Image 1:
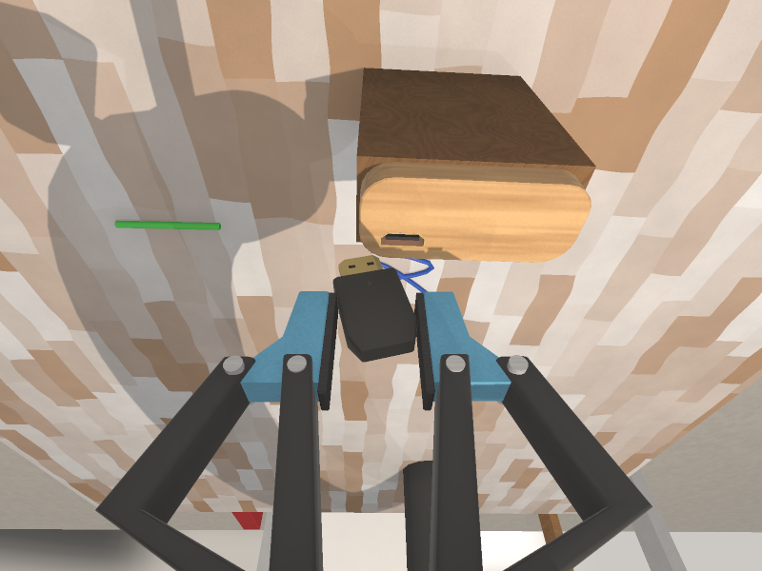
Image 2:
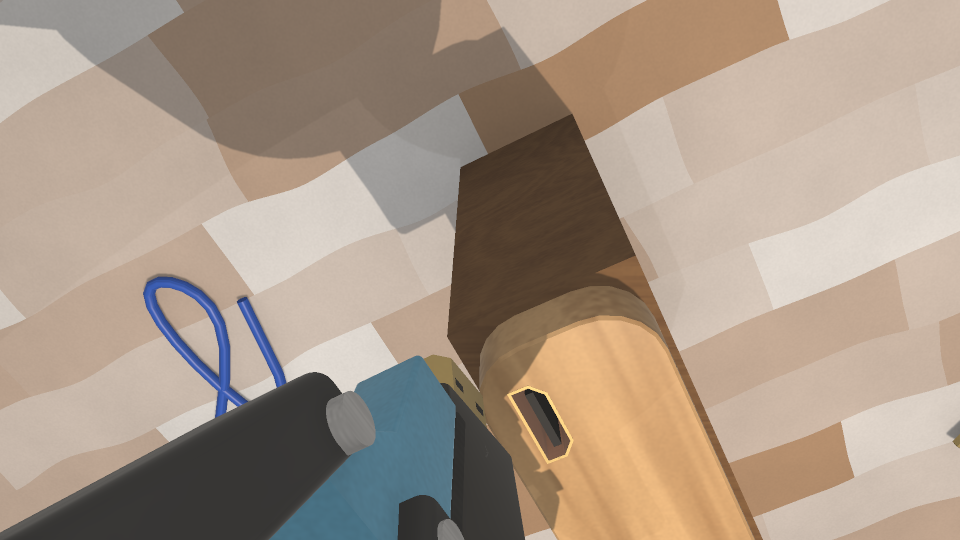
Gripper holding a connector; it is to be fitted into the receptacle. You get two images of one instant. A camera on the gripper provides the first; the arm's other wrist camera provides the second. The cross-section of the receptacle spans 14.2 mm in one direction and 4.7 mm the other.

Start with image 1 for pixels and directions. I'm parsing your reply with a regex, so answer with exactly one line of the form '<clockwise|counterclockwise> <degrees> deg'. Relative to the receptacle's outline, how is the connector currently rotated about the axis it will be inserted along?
counterclockwise 2.4 deg

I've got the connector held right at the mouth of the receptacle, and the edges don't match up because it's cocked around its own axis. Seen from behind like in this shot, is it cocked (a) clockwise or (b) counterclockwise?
b

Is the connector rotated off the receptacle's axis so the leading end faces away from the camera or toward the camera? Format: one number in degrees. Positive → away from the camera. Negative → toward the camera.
-1.2

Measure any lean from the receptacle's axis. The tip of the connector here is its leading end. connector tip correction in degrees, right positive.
14.2

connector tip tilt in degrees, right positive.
-14.2

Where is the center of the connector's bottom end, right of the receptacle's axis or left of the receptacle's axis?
left

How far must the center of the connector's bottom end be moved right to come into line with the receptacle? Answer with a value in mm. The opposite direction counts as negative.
14.8

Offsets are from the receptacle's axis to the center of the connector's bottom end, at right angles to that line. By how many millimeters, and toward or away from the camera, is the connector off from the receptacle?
7.7 mm away from the camera.
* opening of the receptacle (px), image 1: (402, 239)
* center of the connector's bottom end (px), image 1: (358, 261)
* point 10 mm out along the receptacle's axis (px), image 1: (404, 259)
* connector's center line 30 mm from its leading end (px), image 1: (381, 329)
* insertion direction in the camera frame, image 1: [-0.01, -0.70, 0.72]
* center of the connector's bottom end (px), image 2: (453, 382)
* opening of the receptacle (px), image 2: (544, 423)
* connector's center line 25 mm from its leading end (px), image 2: (469, 530)
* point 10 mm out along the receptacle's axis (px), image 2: (549, 465)
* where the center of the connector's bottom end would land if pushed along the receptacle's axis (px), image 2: (454, 375)
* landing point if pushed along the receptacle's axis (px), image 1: (358, 258)
